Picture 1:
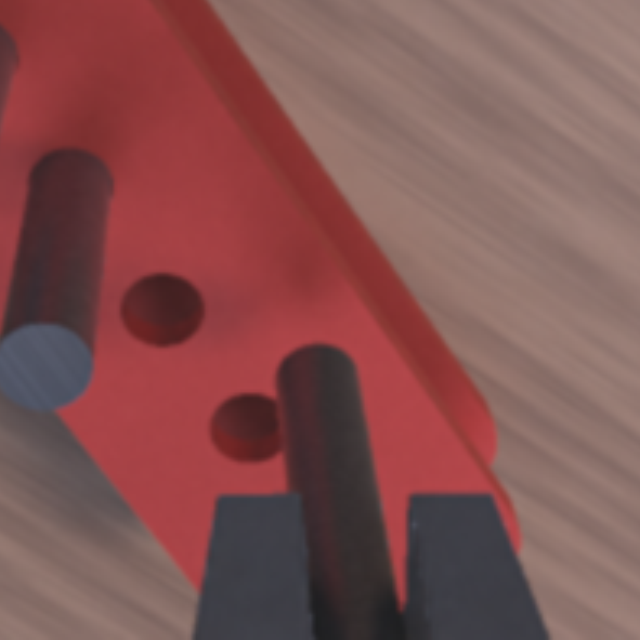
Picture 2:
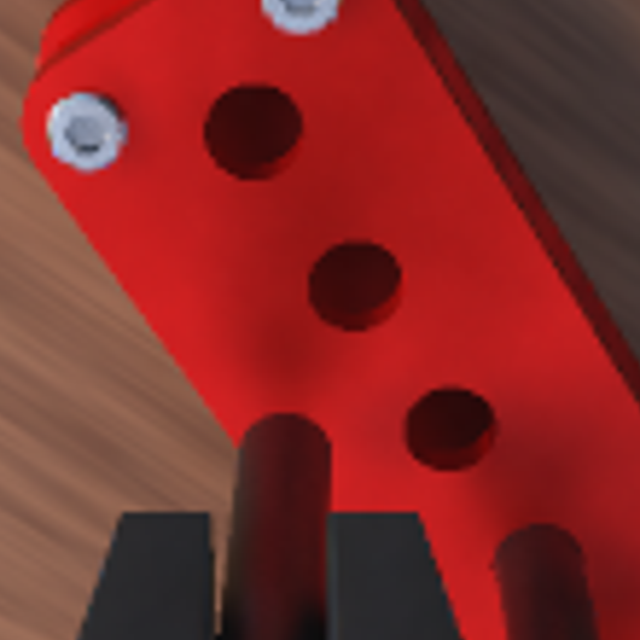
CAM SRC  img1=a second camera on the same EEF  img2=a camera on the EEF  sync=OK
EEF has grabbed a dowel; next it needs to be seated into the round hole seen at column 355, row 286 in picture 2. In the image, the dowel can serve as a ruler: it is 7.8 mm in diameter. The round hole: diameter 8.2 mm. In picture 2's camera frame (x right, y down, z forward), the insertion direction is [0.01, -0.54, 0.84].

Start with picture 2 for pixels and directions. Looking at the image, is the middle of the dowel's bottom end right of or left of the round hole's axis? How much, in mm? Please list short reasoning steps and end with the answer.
Tip at (285, 456), round hole at (355, 286)
Gap along the axis ≈ 8.9 mm
Pushed straight in, it lands at (284, 410)
Its miss has a component of 76.3 px left
Scale that way ≈ 11.75 px/mm
Offset = 76.3 / 11.75 = 6.5 mm
=> left, 6.5 mm

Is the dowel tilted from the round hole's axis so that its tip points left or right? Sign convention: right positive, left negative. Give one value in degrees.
2

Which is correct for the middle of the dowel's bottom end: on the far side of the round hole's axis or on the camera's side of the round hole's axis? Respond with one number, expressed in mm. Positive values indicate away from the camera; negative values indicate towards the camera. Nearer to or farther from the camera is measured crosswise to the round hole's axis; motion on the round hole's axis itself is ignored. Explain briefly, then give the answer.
Picture 2: tip at (285, 456), round hole at (355, 286)
Picture 1: tip at (316, 379), round hole at (250, 428)
Let g be the gap along the axis, d the offset away from picture 2's camera, and s the offset to the right in picture 2
s ≈ -6.5 mm
In picture 2 it looks 13.3 mm out along the axis: 0.38 g + 0.92 d + 0.04 s = 13.3
In picture 1 it looks -4.1 mm out along the axis: 0.57 g - 0.82 d + 0.02 s = -4.1
Solving: g = 8.9 mm, d = 11.0 mm
=> 11.0

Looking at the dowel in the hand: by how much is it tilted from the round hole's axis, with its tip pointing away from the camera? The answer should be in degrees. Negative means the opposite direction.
3

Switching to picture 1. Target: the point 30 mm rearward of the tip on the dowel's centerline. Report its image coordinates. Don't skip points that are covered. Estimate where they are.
(351, 615)

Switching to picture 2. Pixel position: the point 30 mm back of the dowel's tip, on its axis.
(272, 625)

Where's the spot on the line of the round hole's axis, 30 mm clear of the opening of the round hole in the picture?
(368, 445)

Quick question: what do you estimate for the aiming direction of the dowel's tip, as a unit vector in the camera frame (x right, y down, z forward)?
[0.05, -0.50, 0.87]

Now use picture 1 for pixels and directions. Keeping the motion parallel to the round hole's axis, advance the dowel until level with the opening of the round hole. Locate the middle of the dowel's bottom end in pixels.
(311, 326)

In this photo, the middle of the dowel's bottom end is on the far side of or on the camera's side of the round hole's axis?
camera's side

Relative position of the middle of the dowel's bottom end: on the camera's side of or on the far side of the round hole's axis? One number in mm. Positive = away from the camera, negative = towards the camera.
-11.0

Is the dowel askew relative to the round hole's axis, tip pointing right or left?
left

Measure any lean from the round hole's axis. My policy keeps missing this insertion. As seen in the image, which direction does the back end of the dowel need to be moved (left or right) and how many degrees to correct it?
Left, 2 degrees
